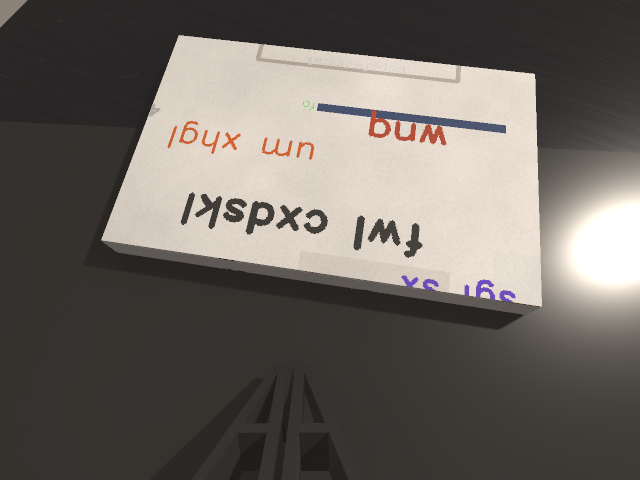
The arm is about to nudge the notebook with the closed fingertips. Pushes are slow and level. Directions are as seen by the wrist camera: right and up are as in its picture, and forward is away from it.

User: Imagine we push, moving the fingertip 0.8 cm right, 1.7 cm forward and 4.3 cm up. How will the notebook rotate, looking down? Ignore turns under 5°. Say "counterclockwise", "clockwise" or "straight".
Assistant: straight

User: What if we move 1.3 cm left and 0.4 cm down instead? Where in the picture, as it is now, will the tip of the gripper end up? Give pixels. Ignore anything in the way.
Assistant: (246, 388)

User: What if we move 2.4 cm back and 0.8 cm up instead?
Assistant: (285, 370)
